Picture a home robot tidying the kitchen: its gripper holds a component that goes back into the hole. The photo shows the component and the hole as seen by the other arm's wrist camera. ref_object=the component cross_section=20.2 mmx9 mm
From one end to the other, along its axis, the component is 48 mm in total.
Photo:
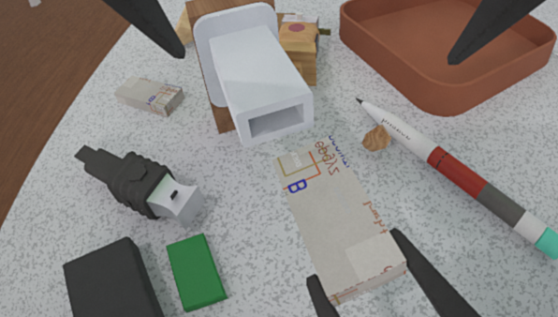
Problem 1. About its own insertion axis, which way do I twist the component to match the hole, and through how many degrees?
Clockwise, through 10 degrees.
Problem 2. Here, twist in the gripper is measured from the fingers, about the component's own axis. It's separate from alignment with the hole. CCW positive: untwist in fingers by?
+5°
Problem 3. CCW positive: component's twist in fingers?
-5°
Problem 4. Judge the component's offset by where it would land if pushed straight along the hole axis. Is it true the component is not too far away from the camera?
Yes
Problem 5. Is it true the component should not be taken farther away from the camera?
No
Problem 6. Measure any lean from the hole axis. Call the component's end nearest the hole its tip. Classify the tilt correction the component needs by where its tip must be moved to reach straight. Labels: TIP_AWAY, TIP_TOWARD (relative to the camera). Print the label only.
TIP_TOWARD
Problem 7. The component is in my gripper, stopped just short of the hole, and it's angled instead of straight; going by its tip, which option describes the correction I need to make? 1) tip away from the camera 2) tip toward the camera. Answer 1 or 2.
2
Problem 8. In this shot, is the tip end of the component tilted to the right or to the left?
It's tilted to the right.
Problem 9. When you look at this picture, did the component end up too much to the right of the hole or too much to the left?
right
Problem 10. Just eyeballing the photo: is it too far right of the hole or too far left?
It's too far right.
